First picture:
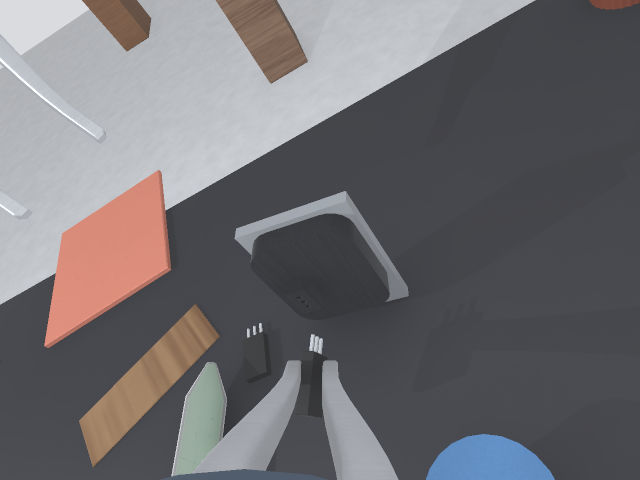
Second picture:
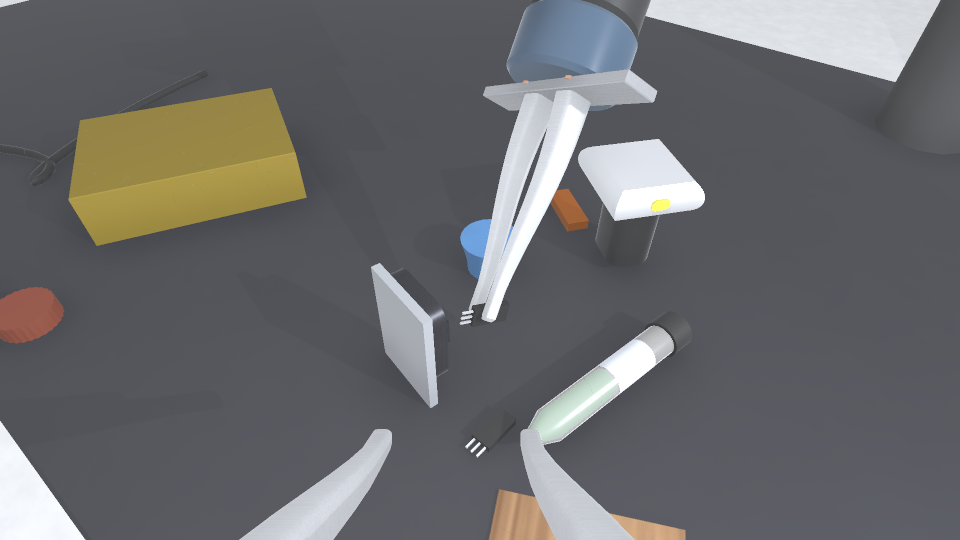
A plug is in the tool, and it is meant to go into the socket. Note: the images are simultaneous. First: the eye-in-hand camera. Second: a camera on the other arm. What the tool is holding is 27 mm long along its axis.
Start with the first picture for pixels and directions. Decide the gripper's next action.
Swing the plug's tail end 5.0° to the right and 16.5° nearer to the camera, pivoting on its tip. Move the plug 5.4 mm to the left and 3.2 mm nearer to the camera. Then guide it straight in.
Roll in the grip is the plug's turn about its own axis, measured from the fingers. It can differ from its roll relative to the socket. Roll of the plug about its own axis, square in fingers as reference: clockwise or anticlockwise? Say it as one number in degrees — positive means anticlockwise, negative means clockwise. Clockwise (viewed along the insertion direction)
24.3
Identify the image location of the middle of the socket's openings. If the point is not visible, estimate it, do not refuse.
(303,302)
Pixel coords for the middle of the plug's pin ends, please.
(317,336)
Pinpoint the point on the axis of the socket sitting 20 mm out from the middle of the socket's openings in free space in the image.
(302,351)
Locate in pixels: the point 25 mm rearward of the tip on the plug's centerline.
(309,408)
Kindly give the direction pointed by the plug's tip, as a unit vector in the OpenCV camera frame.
[0.09, -0.91, 0.41]
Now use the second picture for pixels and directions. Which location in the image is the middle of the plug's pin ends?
(461,318)
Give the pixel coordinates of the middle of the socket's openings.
(444,326)
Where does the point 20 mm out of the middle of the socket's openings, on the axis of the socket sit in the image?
(476,308)
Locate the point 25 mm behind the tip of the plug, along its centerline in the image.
(502,310)
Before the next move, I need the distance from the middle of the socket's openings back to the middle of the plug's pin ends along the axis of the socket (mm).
12.6 mm
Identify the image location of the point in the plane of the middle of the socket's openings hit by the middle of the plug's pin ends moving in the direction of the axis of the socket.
(441,329)
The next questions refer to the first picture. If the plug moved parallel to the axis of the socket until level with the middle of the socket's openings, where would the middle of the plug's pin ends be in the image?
(317,307)
